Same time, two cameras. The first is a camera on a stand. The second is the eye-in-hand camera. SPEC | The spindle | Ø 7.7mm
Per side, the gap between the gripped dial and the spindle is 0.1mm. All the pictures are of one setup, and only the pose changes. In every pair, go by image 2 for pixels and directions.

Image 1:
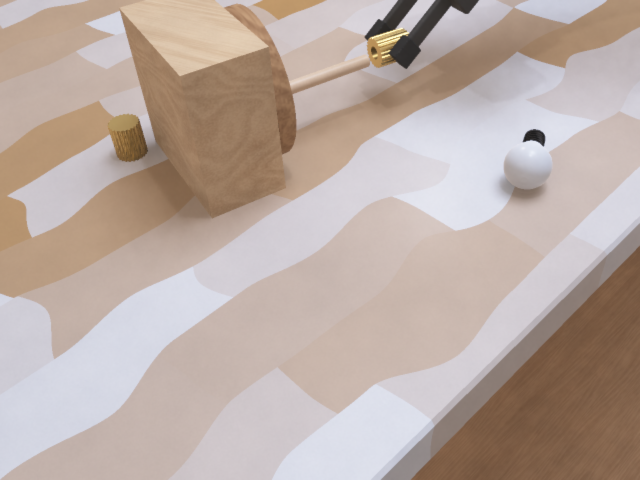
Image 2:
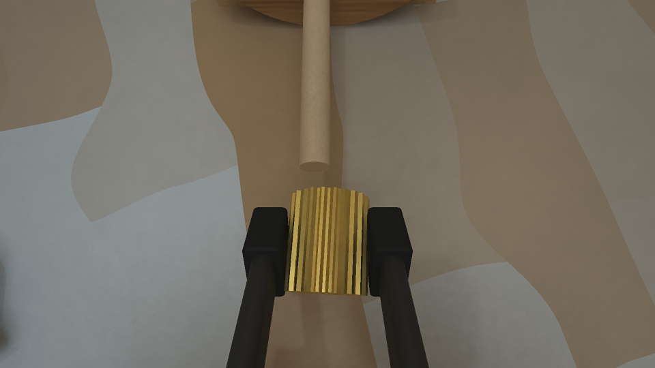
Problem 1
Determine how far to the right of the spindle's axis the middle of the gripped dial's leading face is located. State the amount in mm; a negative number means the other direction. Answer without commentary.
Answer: 3.8
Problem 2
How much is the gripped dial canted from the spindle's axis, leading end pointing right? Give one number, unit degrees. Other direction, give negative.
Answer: 3
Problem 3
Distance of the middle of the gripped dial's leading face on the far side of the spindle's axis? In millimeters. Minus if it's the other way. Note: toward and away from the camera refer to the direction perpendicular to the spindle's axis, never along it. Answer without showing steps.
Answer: -0.8
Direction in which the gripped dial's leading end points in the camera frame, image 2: [0.05, -0.95, 0.31]

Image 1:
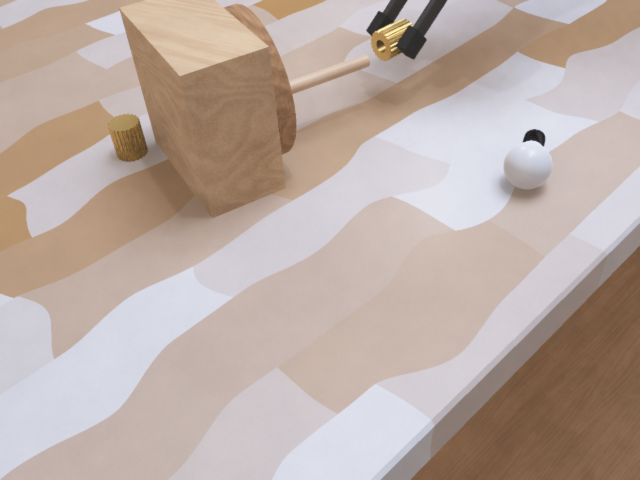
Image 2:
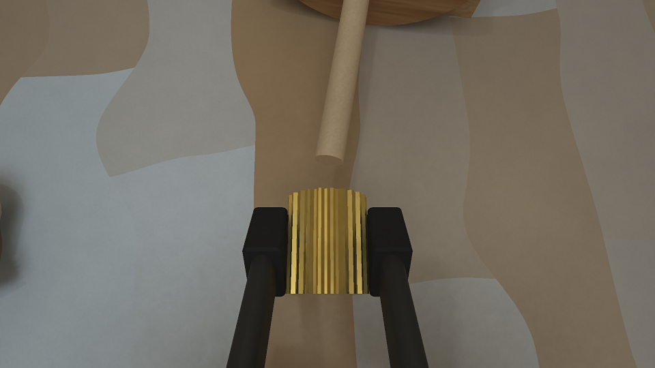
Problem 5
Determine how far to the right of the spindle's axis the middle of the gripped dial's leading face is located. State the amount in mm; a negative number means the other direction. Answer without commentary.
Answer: 1.1
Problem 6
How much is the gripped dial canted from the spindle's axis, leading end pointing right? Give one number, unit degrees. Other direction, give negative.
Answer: -9
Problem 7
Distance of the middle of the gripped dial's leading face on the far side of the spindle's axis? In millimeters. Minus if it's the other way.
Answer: -5.3
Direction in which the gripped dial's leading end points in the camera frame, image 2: [0.00, -0.96, 0.29]

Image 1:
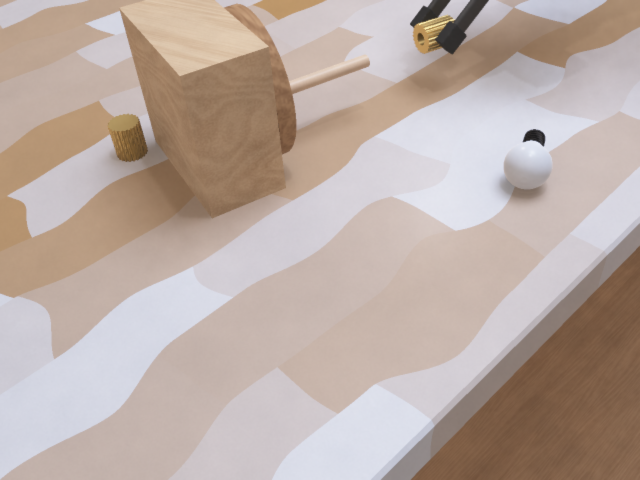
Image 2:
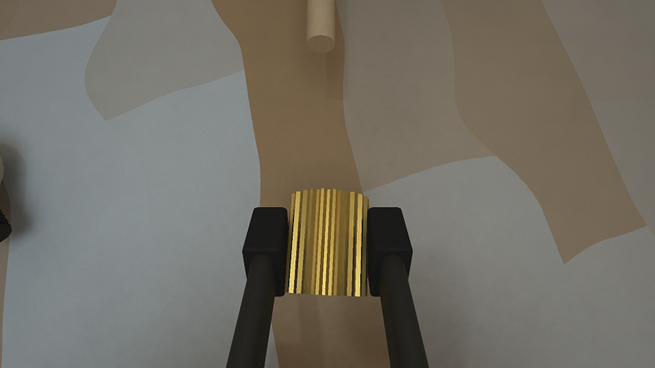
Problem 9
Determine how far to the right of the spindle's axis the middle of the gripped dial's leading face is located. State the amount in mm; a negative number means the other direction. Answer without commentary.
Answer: 2.4
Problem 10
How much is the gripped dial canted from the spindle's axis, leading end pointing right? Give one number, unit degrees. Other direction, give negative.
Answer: 3
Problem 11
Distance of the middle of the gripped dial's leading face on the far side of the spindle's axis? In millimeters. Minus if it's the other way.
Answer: 0.2
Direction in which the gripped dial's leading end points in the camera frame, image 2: [0.05, -0.96, 0.26]

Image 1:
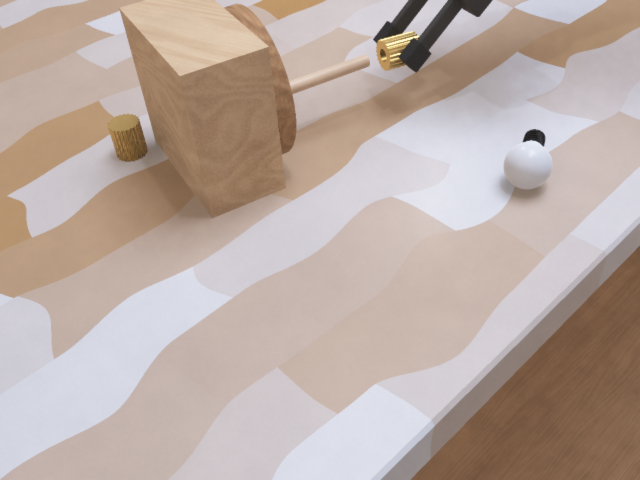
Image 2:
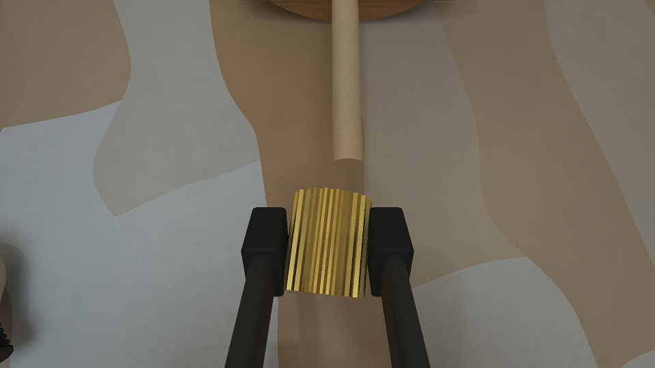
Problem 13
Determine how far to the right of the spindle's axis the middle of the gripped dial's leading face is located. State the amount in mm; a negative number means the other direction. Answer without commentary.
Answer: -3.7
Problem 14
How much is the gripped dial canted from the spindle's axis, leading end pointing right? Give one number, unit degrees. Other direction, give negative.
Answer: 6
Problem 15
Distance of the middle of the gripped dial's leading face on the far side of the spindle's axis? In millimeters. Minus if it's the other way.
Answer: -2.1
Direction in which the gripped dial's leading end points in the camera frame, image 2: [0.11, -0.96, 0.28]

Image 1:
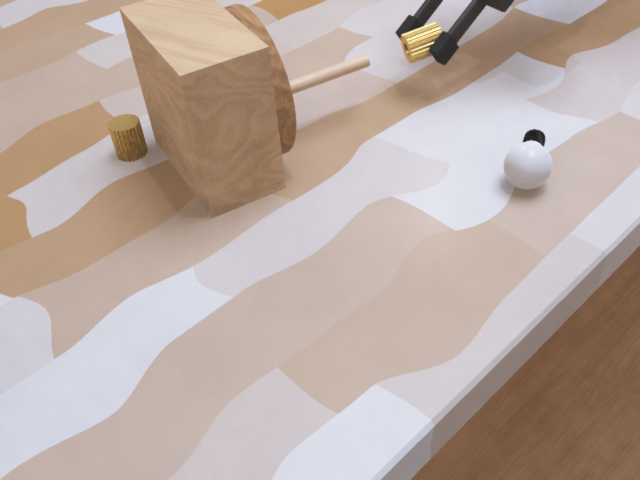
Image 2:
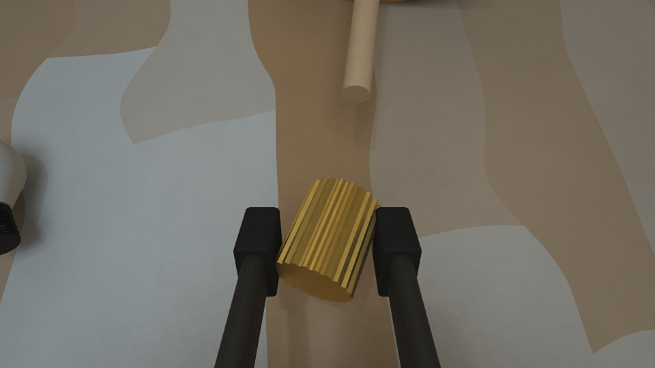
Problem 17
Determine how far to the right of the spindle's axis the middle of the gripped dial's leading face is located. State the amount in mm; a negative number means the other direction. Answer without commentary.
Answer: 0.3
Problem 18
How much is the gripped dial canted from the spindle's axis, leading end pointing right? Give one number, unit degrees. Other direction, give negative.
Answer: 14
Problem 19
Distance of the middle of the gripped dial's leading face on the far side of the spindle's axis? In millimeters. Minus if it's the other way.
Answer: 2.2
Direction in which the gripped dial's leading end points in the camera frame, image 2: [0.36, -0.78, 0.51]

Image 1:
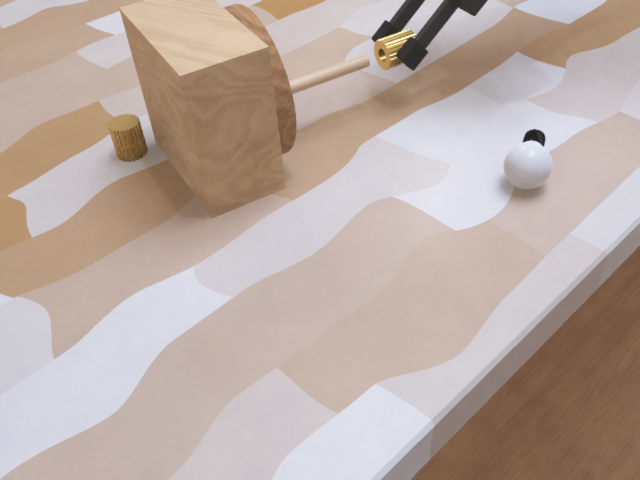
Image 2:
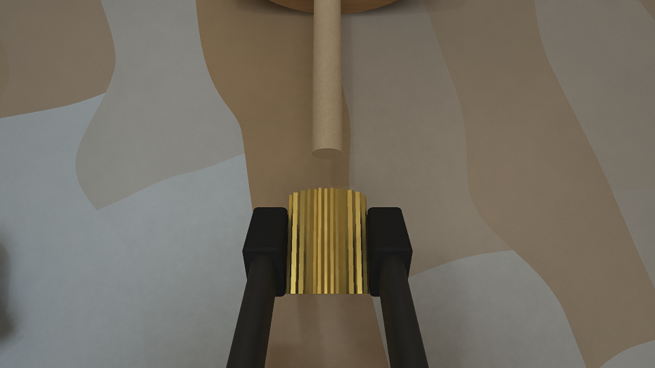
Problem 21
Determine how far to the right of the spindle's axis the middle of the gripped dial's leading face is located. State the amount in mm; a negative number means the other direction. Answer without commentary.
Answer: 0.0
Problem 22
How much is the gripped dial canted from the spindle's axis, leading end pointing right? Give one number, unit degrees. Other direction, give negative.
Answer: 0
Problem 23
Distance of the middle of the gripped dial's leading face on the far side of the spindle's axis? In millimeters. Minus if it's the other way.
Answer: 0.0
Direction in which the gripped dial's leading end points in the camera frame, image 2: [0.00, -0.96, 0.29]
